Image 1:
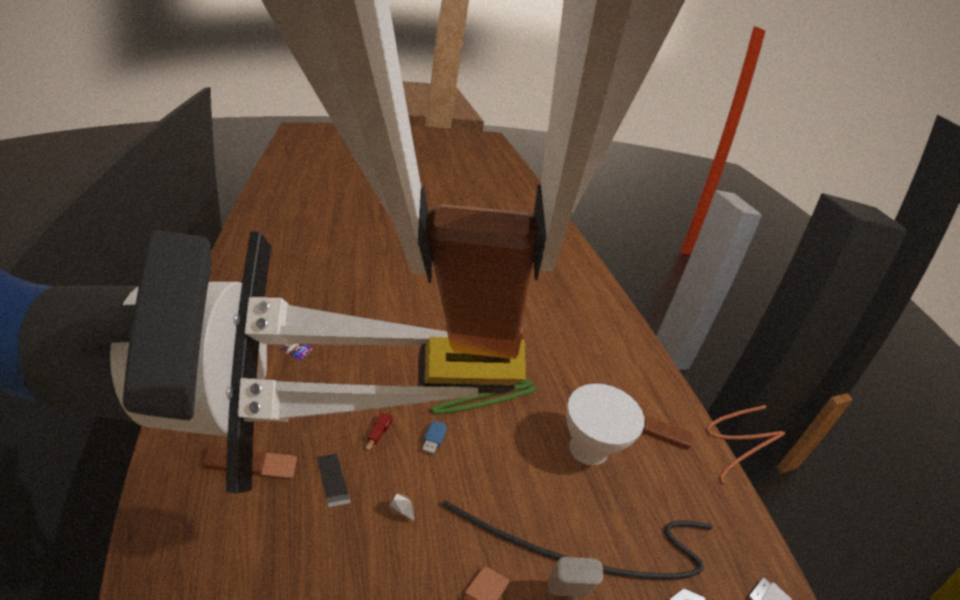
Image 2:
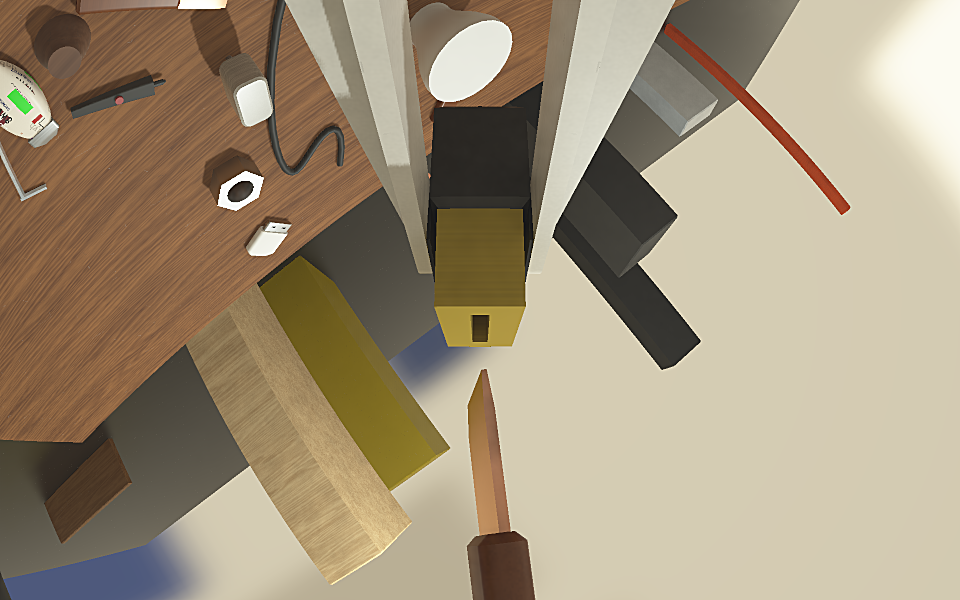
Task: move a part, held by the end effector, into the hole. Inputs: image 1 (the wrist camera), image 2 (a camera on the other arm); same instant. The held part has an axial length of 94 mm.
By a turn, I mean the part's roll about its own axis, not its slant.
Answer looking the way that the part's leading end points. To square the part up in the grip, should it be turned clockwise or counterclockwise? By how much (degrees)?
8.4° counterclockwise

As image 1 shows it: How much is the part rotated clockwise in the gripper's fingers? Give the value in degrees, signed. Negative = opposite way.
8.4
